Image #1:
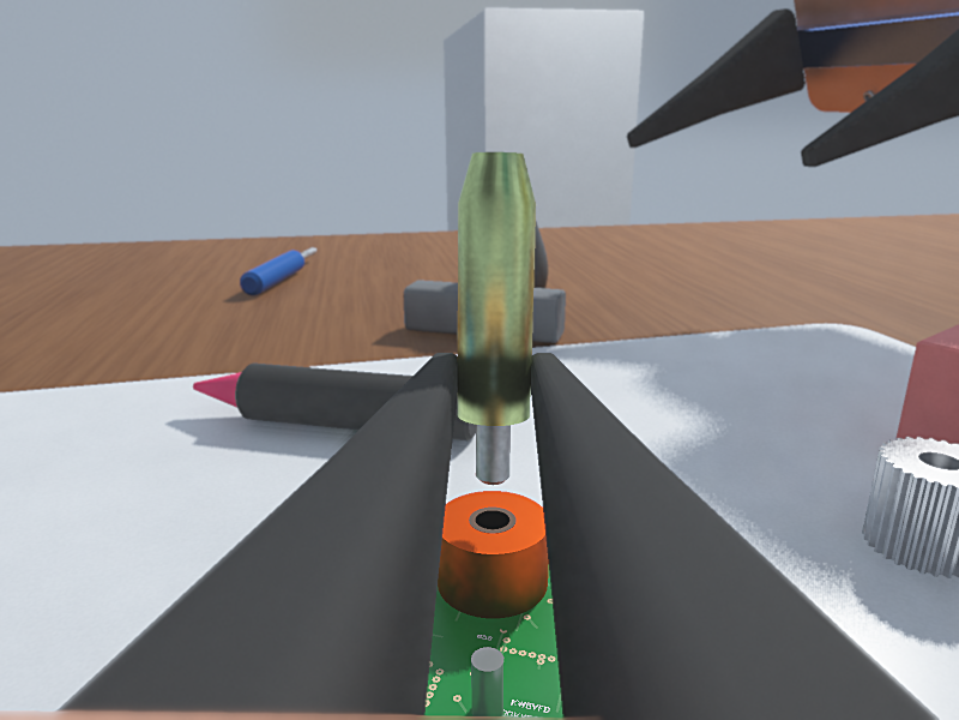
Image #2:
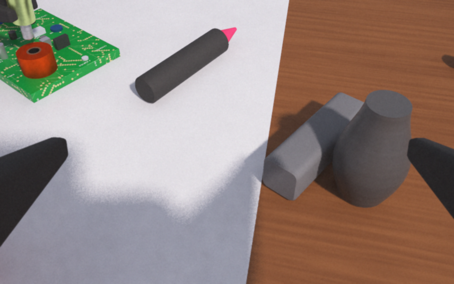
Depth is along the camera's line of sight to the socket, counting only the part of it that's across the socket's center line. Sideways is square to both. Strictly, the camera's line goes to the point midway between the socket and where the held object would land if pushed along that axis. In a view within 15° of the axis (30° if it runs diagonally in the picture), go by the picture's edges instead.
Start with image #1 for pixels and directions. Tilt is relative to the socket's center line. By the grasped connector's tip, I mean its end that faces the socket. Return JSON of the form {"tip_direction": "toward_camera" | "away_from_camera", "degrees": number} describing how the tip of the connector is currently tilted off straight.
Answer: {"tip_direction": "toward_camera", "degrees": 7}
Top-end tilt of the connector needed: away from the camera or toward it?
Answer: The top end needs tilting 7° toward the camera.
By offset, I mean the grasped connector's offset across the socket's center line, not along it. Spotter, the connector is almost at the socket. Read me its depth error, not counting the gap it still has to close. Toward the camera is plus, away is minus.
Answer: +0.6 mm
